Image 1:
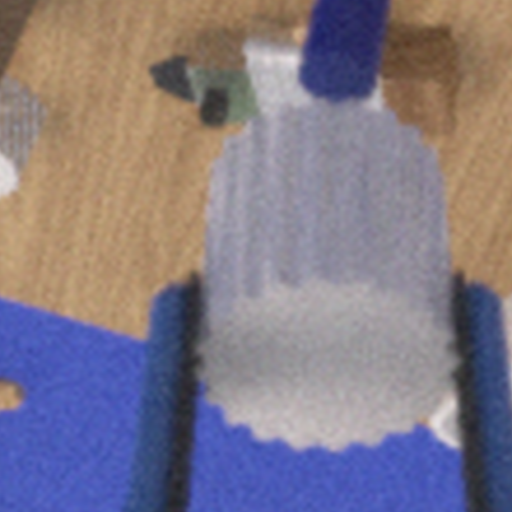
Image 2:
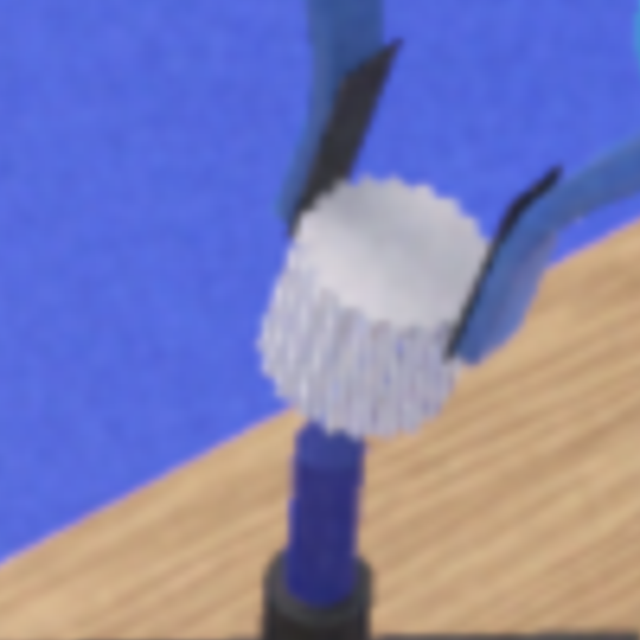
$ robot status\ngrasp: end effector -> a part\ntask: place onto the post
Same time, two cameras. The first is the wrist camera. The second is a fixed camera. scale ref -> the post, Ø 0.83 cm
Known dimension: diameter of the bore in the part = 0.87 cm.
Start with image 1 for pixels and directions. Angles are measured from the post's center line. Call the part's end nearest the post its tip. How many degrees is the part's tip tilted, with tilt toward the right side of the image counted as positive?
-9°
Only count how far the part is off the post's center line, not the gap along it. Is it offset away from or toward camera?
Toward
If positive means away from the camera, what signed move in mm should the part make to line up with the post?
+1.9 mm
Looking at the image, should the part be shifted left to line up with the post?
Yes
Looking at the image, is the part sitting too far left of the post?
No
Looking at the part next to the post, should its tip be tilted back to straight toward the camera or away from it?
Its tip should be tilted back toward the camera.
